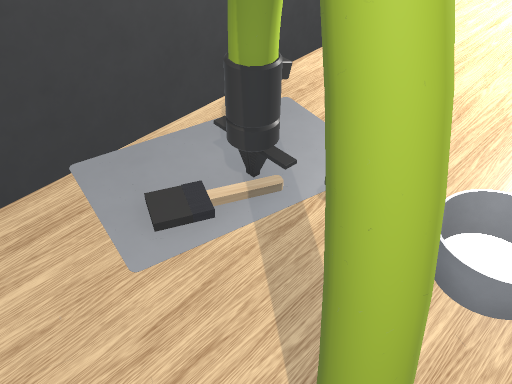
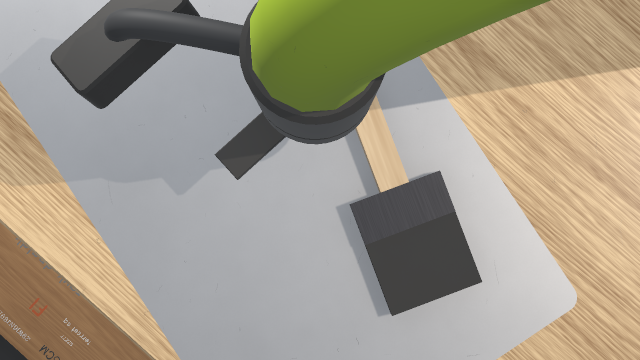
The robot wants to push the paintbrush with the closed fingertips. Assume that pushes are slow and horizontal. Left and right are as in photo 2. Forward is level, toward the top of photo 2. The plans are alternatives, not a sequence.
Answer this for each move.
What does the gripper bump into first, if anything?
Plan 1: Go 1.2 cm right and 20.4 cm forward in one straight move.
The paintbrush
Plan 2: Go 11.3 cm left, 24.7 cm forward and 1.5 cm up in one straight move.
Nothing
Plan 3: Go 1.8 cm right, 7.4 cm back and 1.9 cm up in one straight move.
Nothing
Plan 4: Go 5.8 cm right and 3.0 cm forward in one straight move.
The paintbrush
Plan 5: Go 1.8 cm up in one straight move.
Nothing
